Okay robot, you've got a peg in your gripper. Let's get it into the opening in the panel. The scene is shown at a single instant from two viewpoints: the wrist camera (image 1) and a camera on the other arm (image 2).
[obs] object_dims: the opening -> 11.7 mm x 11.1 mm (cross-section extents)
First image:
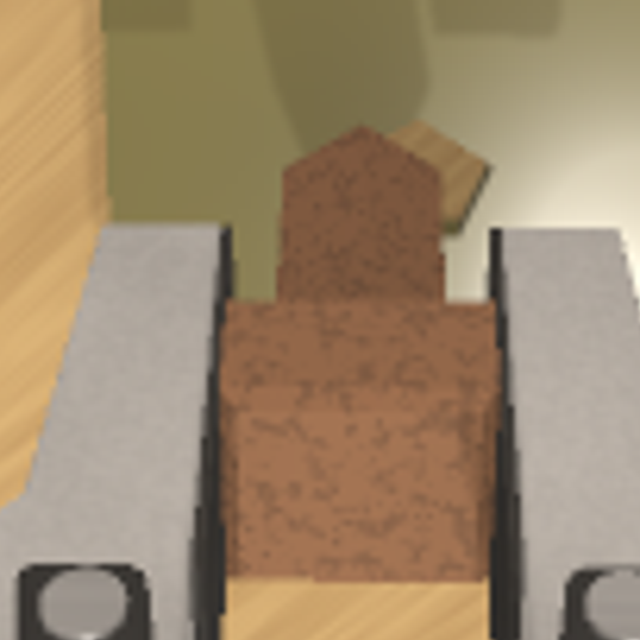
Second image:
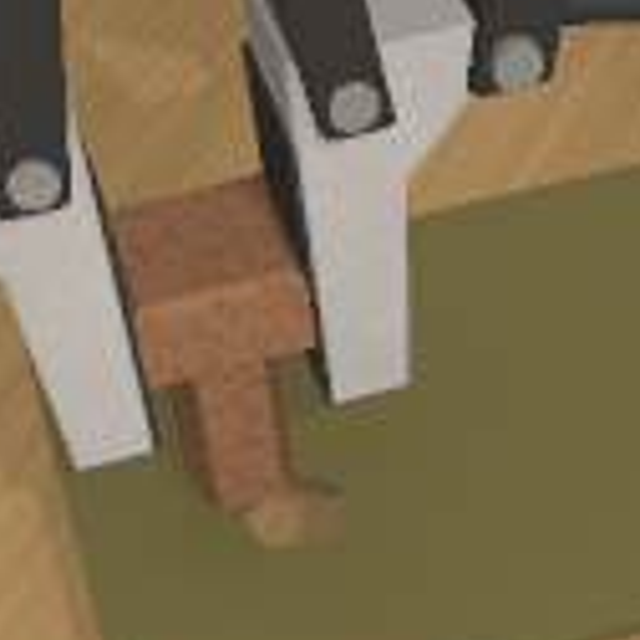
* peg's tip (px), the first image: (361, 189)
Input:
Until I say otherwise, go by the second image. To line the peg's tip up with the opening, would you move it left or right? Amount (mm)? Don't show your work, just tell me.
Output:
4.3 mm right
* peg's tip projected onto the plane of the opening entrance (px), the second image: (249, 501)
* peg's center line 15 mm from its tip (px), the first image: (360, 332)
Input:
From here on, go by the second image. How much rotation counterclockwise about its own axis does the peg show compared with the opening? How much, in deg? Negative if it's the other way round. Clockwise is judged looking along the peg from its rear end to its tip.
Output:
1.5
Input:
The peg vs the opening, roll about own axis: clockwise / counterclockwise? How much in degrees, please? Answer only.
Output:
1.5° counterclockwise
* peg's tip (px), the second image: (243, 472)
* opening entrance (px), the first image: (415, 184)
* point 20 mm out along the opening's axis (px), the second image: (265, 363)
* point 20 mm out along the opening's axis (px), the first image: (419, 373)
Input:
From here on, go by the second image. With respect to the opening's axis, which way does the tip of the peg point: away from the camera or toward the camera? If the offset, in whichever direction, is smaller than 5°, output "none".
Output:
none
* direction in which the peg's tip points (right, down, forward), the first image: [-0.01, -0.56, 0.83]
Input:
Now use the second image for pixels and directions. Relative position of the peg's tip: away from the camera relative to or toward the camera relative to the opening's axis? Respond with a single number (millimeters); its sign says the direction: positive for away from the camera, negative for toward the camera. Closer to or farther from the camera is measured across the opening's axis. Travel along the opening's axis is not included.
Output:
2.4
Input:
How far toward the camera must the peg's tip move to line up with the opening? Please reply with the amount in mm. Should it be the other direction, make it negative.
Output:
2.4
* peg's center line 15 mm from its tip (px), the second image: (221, 361)
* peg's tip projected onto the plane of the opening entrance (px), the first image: (362, 153)
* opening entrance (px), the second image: (291, 509)
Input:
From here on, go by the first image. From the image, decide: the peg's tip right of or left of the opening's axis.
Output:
left
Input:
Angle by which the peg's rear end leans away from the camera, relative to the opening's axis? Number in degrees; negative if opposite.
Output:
0.0
